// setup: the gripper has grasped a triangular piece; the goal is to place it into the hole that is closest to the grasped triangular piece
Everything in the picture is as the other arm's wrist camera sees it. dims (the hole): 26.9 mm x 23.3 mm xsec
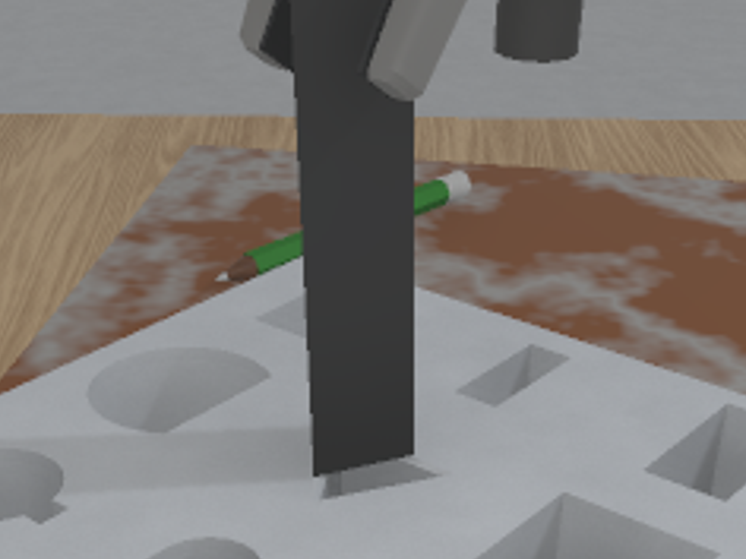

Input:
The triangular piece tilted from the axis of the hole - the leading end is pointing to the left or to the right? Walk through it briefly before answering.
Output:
Leading end at (353, 452)
50 mm back along its center line: (345, 213)
If it were straight, that would be at (355, 215)
The difference has a component of 9.2 px to the left
At about 5.42 px/mm, that's 9.2 / 5.42 = 1.7 mm
Its tail end leans asin(1.7 / 50) = 2° that way, so its leading end points to the right
Answer: Right

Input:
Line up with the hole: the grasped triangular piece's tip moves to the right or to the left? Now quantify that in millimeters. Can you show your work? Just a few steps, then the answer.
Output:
Leading end at (353, 452), hole at (368, 466)
Gap along the axis ≈ 0.5 mm
Pushed straight in, it lands at (353, 454)
Its miss has a component of 15.3 px to the left
Scale that way ≈ 4.88 px/mm
Offset = 15.3 / 4.88 = 3.1 mm
Answer: 3.1 mm right

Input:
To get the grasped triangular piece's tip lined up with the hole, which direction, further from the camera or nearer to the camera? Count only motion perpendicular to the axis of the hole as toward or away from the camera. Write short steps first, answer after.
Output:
Leading end at (353, 452), hole at (368, 466)
Gap along the axis ≈ 0.5 mm
Pushed straight in, it lands at (353, 454)
Its miss has a component of 12.1 px further from the camera
Scale that way ≈ 2.48 px/mm
Offset = 12.1 / 2.48 = 4.9 mm
Answer: Nearer

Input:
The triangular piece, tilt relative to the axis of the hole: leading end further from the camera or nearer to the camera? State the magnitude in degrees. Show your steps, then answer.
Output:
If it were straight, the triangular piece would be seen about 60° from end-on
It's seen about 61° from end-on
Its tail end leans 61 - 60 = 1° further from the camera, so its leading end points nearer to the camera
Answer: 1 deg nearer
